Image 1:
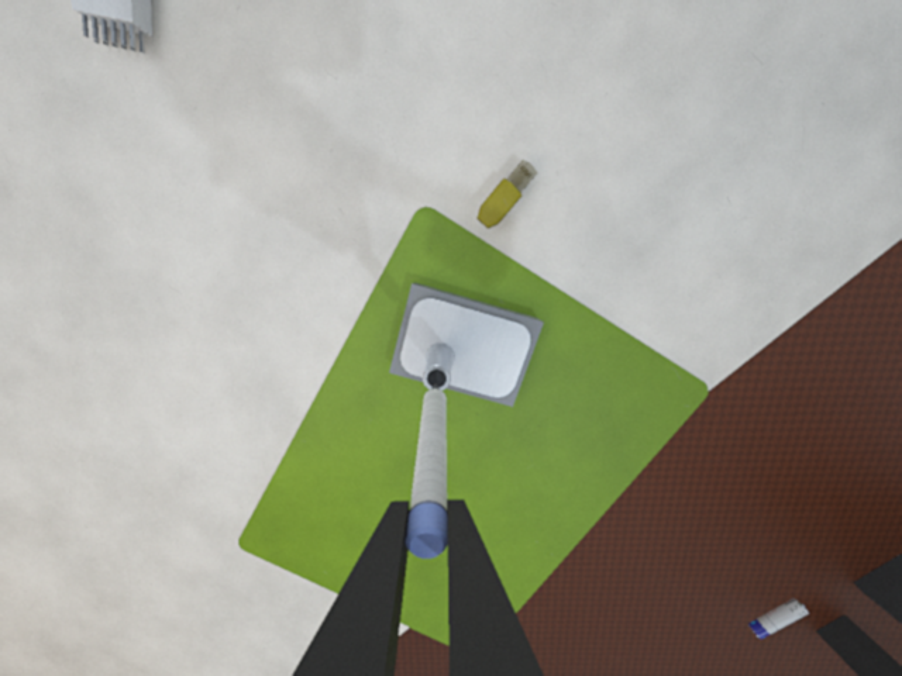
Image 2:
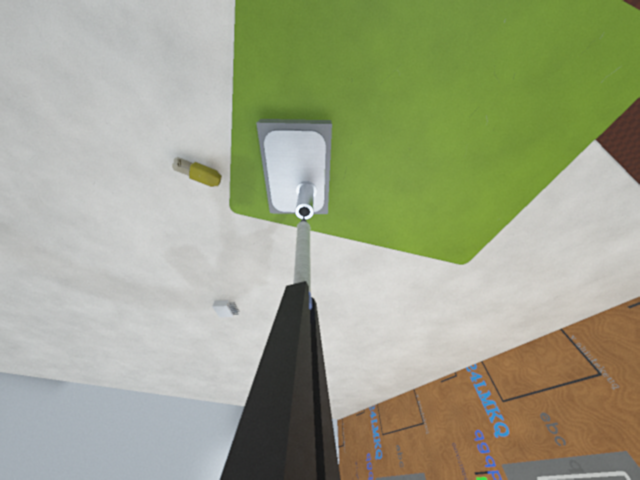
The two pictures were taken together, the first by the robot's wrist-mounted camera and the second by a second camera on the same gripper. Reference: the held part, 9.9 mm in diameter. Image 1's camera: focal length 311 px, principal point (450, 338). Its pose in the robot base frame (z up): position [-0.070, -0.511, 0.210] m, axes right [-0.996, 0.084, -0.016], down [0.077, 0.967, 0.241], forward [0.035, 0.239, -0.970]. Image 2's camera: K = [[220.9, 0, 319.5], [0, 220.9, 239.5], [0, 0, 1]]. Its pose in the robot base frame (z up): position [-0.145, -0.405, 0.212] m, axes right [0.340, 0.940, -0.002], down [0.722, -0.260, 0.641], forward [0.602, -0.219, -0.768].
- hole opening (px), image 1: (436, 378)
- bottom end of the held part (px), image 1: (435, 384)
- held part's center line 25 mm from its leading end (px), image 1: (434, 410)
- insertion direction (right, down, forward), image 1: [0.02, -0.24, 0.97]
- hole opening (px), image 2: (304, 211)
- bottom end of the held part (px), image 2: (303, 216)
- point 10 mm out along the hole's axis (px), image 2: (303, 218)
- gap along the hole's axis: 7.7 mm
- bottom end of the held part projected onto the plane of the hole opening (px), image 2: (304, 211)
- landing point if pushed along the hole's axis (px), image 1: (436, 378)
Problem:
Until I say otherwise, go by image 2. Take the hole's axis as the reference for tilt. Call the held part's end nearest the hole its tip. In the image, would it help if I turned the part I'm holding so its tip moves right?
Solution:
Yes
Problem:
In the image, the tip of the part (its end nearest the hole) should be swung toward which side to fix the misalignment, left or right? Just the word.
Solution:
right
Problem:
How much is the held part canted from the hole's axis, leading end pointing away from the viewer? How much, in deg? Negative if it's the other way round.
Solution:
3.3
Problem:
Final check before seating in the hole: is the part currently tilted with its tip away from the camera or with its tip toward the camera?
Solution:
It is tilted with its tip 3.3° away from the camera.
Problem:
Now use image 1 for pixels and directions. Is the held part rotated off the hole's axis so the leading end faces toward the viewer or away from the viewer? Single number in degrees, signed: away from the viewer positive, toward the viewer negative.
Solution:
-2.9
